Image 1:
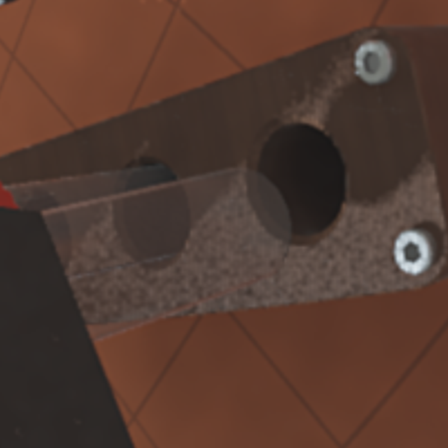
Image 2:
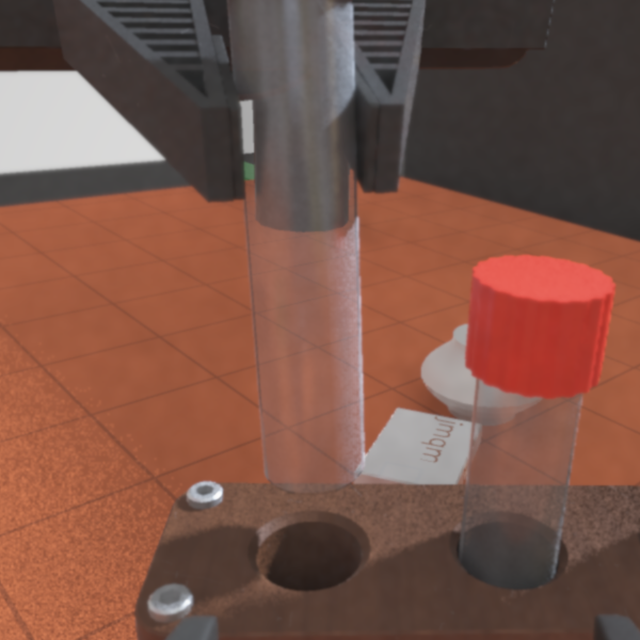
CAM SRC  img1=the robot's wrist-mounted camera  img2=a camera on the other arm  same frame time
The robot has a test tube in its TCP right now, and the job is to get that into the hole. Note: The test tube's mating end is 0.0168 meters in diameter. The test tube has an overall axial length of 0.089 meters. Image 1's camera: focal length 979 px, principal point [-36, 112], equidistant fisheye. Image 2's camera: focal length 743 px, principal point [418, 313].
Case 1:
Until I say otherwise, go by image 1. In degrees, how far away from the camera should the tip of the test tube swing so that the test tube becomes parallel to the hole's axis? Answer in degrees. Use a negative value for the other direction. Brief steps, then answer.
Tip at [247, 223]
30 mm back along its center line: [100, 267]
If it were straight, that would be at [89, 257]
The difference has a component of 8.6 px closer to the camera
At about 5.05 px/mm, that's 8.6 / 5.05 = 1.7 mm
Its back end leans asin(1.7 / 30) = 3° that way, so its tip points farther from the camera
Answer: -3
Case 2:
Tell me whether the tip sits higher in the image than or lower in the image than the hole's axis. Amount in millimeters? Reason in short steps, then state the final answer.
Tip at [247, 223], hole at [294, 180]
Gap along the axis ≈ 12.0 mm
Pushed straight in, it lands at [298, 212]
Its miss has a component of 32.0 px down in the image
Scale that way ≈ 6.53 px/mm
Offset = 32.0 / 6.53 = 4.9 mm
Answer: lower, 4.9 mm
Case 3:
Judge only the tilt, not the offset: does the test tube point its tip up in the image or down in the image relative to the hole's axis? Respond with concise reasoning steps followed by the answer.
Tip at [247, 223]
30 mm back along its center line: [100, 267]
If it were straight, that would be at [89, 257]
The difference has a component of 11.3 px down in the image
At about 8.03 px/mm, that's 11.3 / 8.03 = 1.4 mm
Its back end leans asin(1.4 / 30) = 3° that way, so its tip points up in the image
Answer: up
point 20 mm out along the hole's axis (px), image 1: [206, 197]
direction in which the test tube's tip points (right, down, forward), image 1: [0.80, -0.10, 0.59]
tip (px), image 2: [315, 470]
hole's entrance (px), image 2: [309, 547]
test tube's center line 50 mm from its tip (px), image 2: [299, 171]
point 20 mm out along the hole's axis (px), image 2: [310, 445]
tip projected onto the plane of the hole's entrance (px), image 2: [314, 529]
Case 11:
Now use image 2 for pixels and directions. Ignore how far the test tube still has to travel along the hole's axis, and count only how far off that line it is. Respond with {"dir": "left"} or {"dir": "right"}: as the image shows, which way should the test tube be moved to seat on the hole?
{"dir": "left"}
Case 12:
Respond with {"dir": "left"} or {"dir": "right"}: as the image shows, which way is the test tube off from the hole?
{"dir": "right"}
